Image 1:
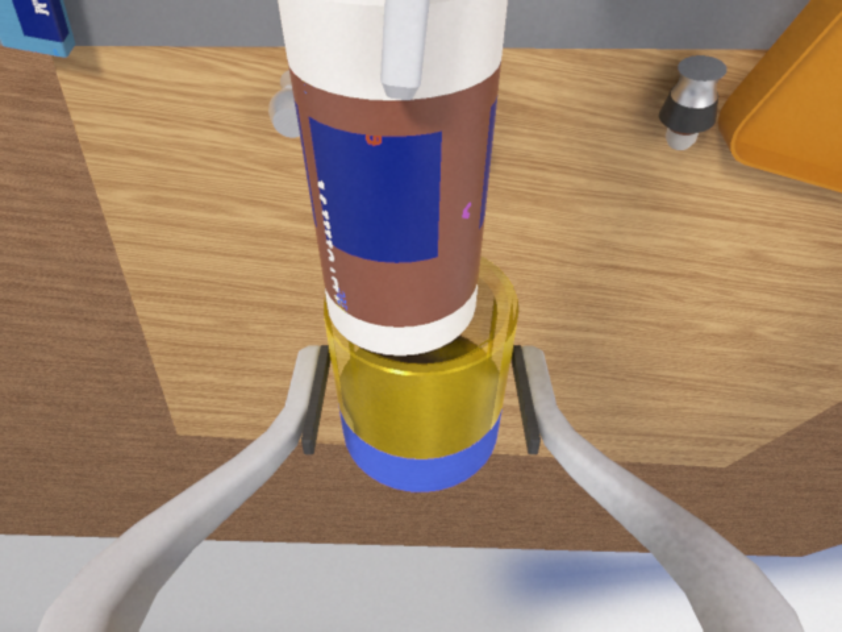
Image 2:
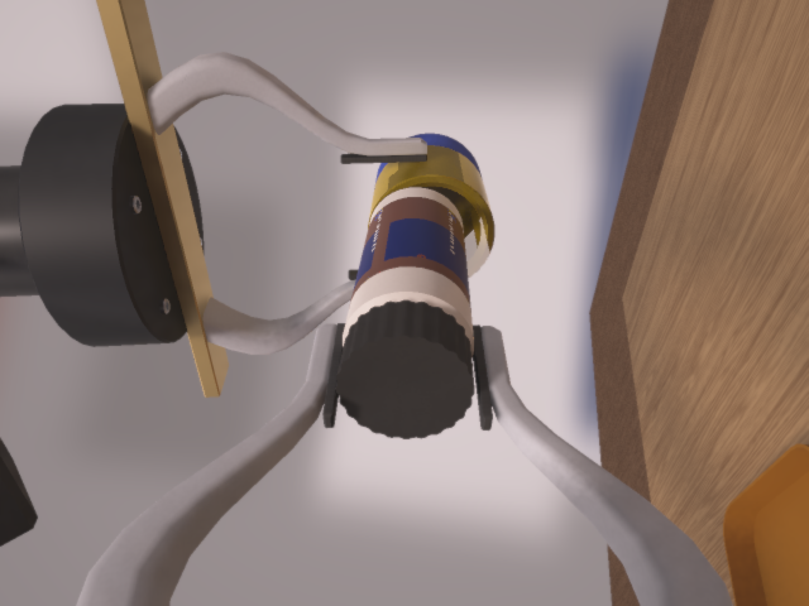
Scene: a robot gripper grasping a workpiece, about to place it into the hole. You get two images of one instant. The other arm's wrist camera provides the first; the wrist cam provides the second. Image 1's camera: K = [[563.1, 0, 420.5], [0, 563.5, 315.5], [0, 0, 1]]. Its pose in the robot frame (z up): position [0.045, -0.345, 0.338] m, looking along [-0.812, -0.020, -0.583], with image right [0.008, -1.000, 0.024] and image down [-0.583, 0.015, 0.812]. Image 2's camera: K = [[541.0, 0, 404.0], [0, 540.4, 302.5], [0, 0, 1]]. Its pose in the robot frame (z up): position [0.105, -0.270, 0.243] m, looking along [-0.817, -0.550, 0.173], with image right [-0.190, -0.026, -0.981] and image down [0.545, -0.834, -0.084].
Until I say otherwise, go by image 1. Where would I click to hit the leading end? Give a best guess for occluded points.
(402, 305)

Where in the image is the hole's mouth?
(421, 298)

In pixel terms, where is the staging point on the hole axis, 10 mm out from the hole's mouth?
(421, 261)

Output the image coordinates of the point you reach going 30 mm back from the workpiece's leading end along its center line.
(398, 173)

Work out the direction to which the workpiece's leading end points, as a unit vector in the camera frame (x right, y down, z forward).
[0.00, 0.69, 0.72]

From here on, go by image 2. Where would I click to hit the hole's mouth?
(431, 236)

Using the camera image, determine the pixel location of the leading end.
(416, 229)

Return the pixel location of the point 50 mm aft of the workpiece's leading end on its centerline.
(409, 322)

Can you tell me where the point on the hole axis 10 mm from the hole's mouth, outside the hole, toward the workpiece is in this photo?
(431, 251)

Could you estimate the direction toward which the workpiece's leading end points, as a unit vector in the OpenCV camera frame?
[0.05, -0.55, 0.83]

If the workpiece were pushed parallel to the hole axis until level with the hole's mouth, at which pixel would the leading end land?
(416, 225)

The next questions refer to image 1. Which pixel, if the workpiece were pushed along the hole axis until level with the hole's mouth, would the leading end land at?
(402, 314)

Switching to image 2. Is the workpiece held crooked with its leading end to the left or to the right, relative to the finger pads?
Right

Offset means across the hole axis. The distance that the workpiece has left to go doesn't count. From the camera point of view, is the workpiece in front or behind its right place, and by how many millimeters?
In front, 4.0 mm

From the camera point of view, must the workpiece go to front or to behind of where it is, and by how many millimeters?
To behind, 4.0 mm

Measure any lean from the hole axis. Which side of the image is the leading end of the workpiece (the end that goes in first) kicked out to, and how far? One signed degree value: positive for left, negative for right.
-2°

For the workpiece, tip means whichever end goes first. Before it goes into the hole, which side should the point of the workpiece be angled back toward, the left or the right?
It should be angled back toward the left.

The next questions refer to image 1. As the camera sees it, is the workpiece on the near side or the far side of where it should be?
the near side

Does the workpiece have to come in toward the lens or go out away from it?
out

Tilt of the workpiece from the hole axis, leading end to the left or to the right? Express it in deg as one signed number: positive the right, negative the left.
0
